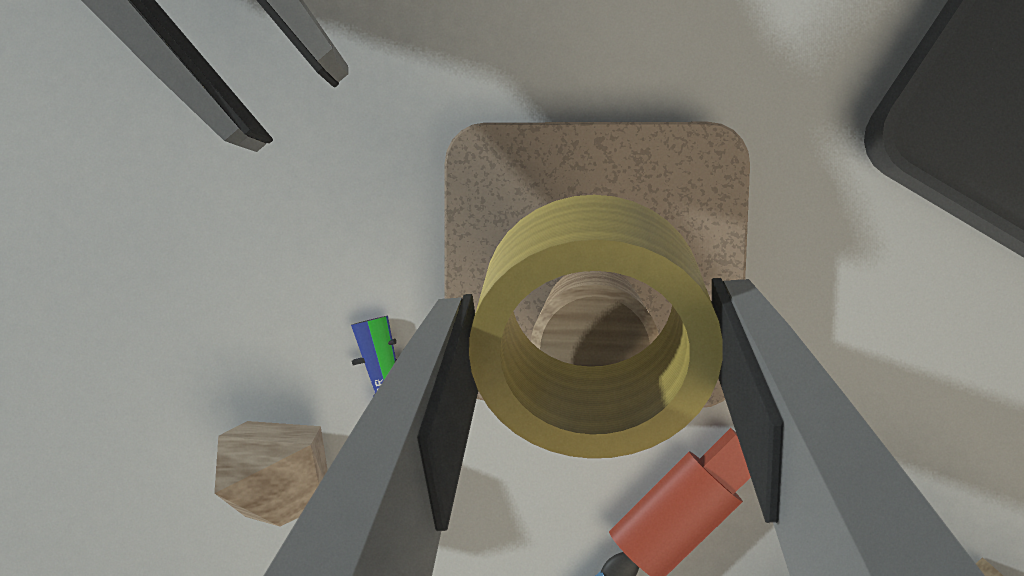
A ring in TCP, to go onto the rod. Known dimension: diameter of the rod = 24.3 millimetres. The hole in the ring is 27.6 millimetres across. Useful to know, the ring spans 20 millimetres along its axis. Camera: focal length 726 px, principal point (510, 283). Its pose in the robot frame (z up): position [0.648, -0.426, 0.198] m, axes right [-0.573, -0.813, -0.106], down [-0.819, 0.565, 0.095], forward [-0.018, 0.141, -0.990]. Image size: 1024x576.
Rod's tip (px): (594, 351)
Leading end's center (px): (591, 297)
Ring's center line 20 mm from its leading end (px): (593, 357)
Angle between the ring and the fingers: 0°
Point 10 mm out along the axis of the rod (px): (595, 362)
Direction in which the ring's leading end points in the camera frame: [0.08, -0.42, 0.90]
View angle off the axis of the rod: 11°
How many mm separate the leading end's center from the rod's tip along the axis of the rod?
Unclear when looking along the axis: probably 1 to 16 mm. A look from the side would settle it.
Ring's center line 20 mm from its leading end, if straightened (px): (592, 313)
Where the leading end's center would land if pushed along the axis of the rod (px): (591, 291)
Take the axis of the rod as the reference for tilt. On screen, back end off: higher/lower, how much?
Lower, 19°
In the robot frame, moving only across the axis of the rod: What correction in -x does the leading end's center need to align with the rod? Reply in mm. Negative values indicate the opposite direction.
+9
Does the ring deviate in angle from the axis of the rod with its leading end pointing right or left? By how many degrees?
Left, 1°
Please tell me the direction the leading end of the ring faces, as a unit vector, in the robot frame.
[0.28, -0.18, -0.94]
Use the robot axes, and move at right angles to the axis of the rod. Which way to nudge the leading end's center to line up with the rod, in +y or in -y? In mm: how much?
+y, 6 mm
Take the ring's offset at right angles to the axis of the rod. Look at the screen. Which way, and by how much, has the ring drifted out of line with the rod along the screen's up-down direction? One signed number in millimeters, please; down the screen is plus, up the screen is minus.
-11 mm
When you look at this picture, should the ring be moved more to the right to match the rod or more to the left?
right
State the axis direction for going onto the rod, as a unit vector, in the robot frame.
[0.00, 0.00, -1.00]
